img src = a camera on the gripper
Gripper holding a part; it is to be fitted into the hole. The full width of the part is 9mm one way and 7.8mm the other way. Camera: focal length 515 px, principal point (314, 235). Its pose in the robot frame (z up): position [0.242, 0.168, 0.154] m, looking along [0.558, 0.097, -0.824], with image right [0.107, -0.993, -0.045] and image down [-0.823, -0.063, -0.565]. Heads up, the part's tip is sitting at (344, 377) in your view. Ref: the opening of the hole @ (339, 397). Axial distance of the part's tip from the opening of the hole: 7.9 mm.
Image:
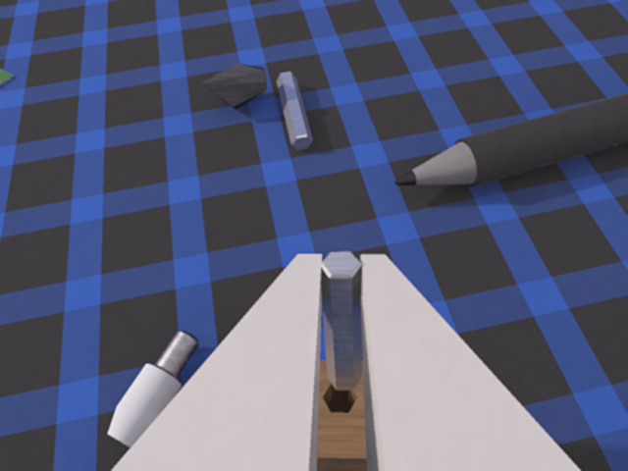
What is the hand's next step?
Swing the part's rear end 10° toward the camera, pivoting on its tip. Shift the part 1 mm left and 2 mm toward the camera. Then slide it straight in.
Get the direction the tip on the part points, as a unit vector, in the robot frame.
[-0.25, -0.04, -0.97]
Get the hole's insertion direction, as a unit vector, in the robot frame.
[-0.09, -0.01, -1.00]
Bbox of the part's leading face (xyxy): [330, 367, 358, 389]
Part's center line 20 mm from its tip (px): (343, 328)
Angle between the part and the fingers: 84°
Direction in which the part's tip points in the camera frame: [0.06, 0.76, 0.65]
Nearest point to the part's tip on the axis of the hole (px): (339, 385)
